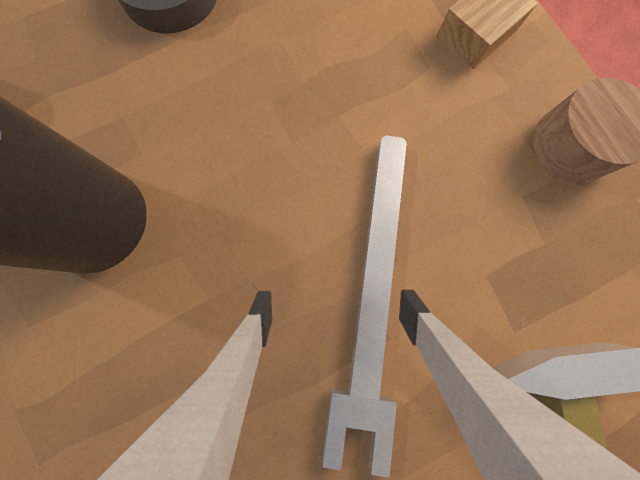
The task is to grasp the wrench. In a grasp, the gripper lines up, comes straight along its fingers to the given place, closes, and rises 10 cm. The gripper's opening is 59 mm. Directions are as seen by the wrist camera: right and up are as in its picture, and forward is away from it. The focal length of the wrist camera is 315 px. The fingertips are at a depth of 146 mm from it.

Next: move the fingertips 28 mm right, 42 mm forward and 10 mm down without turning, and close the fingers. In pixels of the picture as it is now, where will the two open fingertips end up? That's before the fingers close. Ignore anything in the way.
[329, 308] and [427, 307]

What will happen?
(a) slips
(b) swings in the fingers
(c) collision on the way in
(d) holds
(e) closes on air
d

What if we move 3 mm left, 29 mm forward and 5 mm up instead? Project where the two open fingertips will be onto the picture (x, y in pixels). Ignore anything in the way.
[274, 285] and [381, 284]

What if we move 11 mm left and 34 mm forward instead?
[261, 293] and [365, 292]

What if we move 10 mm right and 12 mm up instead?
[293, 279] and [420, 278]

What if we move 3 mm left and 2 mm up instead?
[264, 301] and [392, 300]
